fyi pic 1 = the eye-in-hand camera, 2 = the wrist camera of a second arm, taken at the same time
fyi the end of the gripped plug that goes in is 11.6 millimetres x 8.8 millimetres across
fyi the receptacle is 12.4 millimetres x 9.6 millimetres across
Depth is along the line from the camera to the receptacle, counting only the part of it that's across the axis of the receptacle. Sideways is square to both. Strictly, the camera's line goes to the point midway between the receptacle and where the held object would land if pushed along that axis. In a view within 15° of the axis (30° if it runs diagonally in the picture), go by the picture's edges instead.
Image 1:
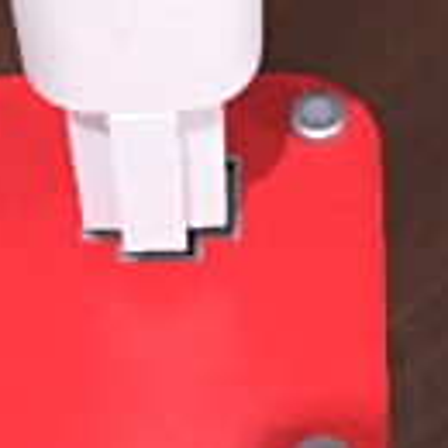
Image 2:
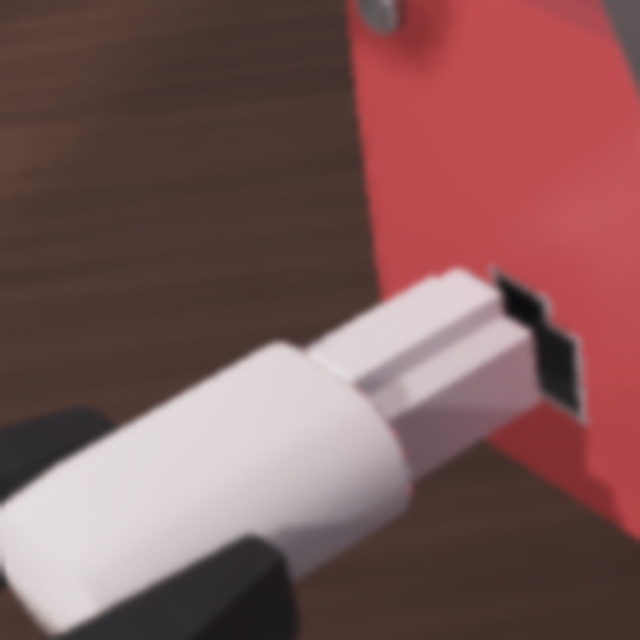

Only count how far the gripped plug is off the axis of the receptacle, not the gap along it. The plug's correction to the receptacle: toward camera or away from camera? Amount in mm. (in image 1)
Away from camera, 3 mm.
